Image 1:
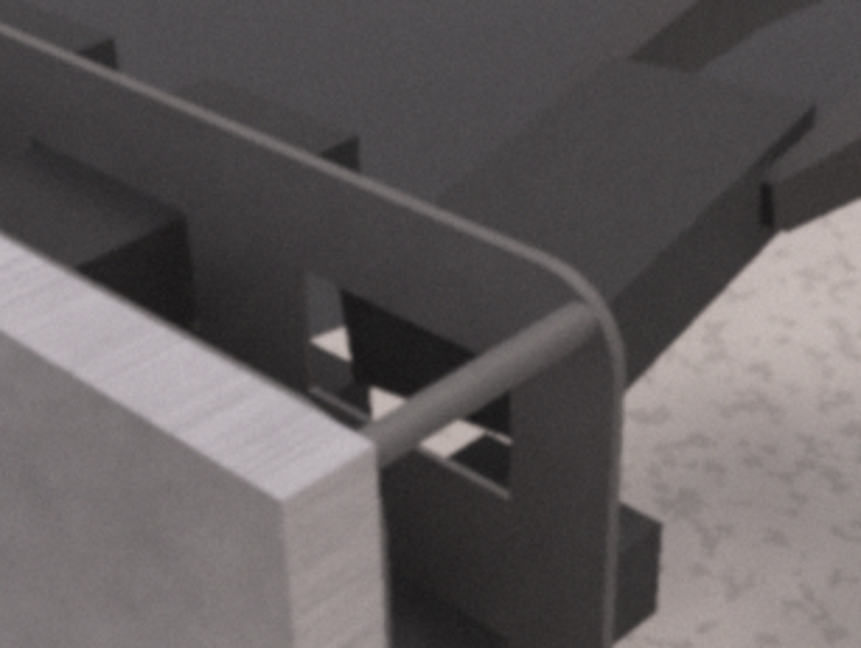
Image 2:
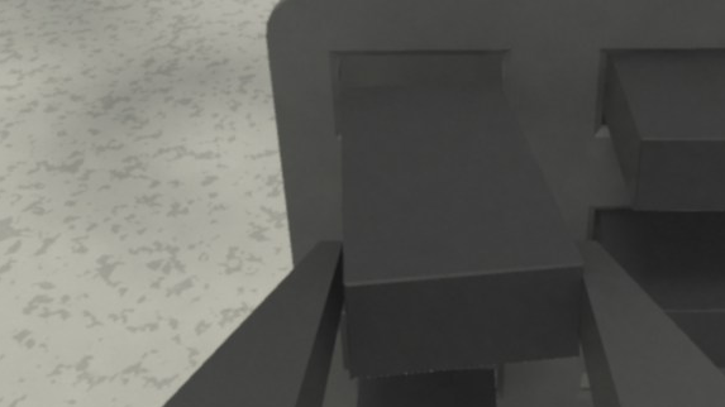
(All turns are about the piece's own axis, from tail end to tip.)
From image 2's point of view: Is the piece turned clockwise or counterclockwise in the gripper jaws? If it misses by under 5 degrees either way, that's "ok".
ok
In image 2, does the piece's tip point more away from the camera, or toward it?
away
